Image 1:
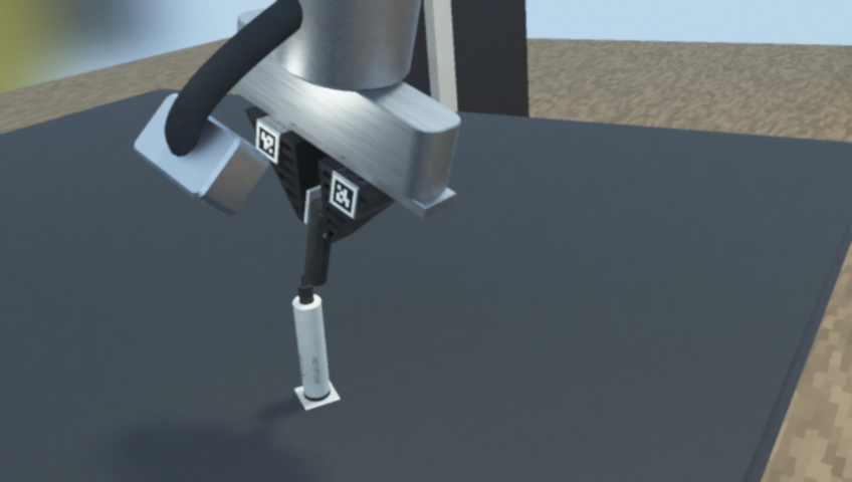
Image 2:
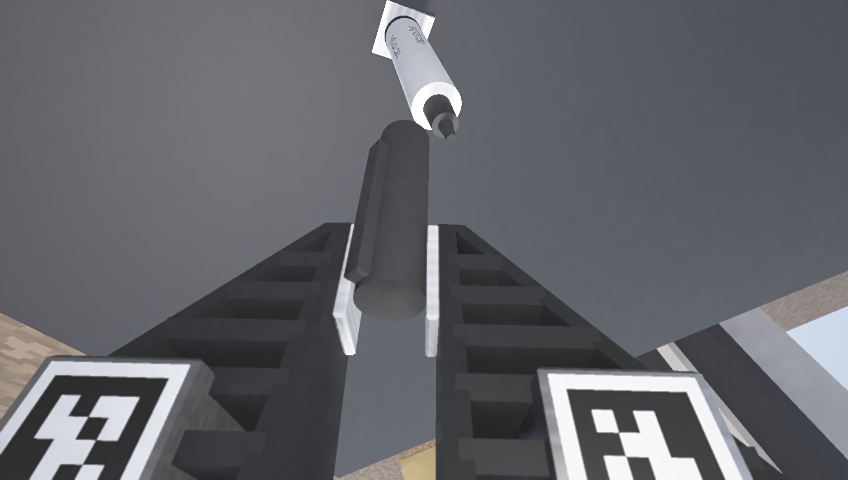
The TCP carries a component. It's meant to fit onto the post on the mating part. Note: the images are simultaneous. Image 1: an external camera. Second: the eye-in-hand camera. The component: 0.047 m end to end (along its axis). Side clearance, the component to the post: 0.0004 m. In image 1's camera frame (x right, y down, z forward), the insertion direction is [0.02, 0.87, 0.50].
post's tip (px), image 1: [303, 273]
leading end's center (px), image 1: [315, 278]
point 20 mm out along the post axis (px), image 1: [300, 240]
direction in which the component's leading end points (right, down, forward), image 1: [-0.17, 0.79, 0.59]
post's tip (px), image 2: [451, 138]
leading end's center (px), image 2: [405, 140]
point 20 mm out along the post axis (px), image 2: [472, 183]
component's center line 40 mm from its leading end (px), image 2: [392, 267]
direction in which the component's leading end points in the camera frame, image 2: [0.03, -0.72, 0.69]
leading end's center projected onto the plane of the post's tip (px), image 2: [403, 134]
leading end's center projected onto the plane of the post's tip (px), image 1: [315, 284]
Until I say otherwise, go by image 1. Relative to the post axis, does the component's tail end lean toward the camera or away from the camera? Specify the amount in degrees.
toward, 9 degrees
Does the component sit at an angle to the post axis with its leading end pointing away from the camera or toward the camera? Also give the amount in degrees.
away, 9 degrees
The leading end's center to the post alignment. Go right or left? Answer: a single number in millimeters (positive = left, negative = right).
5.6
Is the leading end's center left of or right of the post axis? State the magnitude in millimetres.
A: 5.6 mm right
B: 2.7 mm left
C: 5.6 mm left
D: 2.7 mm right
A
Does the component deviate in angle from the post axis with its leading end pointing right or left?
left
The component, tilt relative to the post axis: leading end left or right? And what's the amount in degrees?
left, 9 degrees
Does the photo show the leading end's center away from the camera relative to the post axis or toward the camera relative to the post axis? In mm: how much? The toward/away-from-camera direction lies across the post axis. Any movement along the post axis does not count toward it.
toward, 11.7 mm
